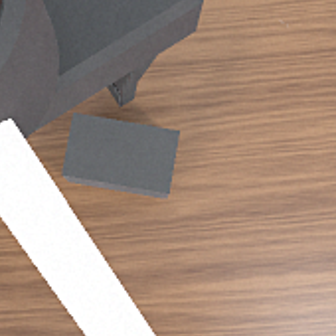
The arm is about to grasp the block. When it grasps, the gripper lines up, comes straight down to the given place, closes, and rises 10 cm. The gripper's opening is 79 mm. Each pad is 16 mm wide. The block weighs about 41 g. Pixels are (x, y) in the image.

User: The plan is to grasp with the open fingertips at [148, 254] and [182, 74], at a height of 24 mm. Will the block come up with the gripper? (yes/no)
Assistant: yes
